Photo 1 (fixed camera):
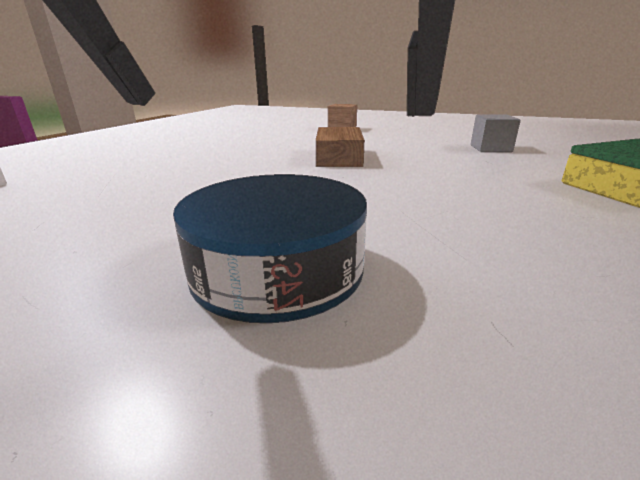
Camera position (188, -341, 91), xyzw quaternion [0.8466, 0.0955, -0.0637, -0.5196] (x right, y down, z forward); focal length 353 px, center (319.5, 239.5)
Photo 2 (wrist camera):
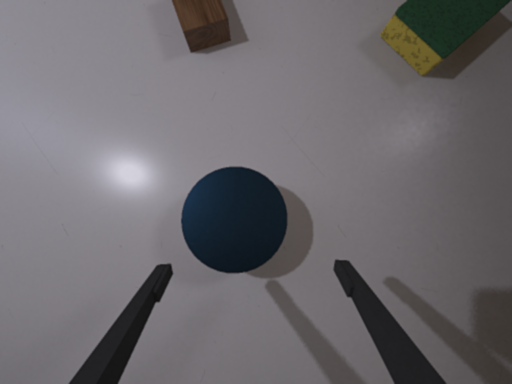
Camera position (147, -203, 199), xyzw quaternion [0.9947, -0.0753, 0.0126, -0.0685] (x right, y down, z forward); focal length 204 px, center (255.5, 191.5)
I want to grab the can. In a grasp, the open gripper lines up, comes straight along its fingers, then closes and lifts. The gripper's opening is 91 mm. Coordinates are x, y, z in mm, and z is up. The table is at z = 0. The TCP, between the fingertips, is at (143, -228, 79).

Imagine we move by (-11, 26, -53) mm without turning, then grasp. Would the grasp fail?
No.

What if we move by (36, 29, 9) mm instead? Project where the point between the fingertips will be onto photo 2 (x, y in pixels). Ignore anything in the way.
(311, 204)

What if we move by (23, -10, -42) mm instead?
(284, 262)

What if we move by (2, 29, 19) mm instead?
(248, 213)

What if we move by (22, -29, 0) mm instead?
(300, 313)
